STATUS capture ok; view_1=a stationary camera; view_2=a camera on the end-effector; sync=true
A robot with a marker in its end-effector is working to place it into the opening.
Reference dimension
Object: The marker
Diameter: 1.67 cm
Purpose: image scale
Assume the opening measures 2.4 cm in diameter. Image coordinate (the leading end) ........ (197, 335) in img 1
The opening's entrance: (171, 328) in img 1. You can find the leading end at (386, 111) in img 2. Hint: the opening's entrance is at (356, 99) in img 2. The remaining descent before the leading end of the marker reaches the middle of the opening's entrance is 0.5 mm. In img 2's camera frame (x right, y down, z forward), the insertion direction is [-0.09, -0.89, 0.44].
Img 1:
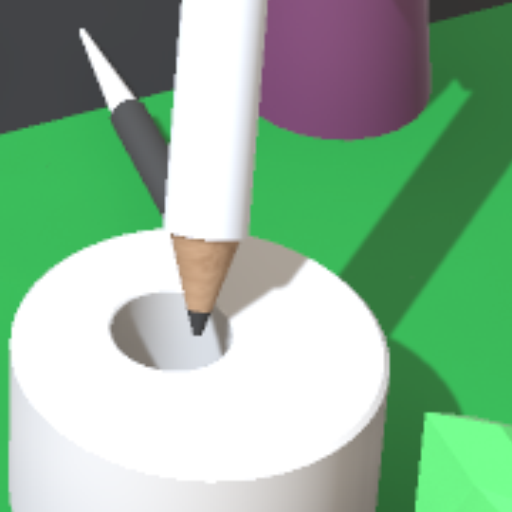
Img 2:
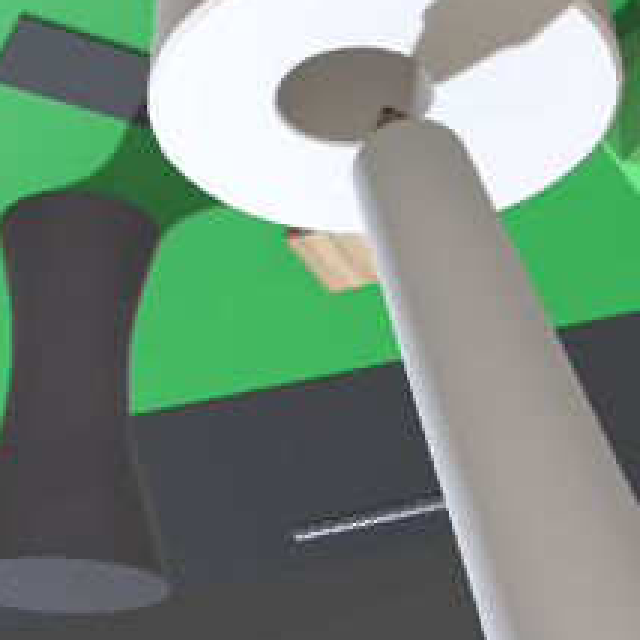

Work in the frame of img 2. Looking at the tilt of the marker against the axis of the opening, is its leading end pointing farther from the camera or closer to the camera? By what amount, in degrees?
Farther, 28 degrees
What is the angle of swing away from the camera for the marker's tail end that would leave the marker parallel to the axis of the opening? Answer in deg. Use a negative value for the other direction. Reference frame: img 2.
28
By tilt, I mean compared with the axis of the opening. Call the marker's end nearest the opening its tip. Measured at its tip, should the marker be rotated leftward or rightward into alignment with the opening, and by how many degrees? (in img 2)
Rightward, 7°
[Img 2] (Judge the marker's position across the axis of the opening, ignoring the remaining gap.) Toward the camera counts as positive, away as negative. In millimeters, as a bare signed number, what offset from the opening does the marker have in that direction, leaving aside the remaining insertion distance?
-3
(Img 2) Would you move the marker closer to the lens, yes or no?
Yes
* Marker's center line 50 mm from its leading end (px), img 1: (217, 83)
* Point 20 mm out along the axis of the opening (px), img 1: (175, 250)
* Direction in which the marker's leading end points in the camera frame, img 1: [-0.07, 1.00, 0.04]
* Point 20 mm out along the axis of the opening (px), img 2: (362, 210)
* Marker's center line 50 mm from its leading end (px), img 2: (455, 286)
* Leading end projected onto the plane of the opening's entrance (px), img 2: (386, 108)
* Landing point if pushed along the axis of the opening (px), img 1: (197, 337)
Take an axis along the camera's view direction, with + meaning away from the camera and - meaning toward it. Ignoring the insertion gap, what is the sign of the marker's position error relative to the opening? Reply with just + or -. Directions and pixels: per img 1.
-
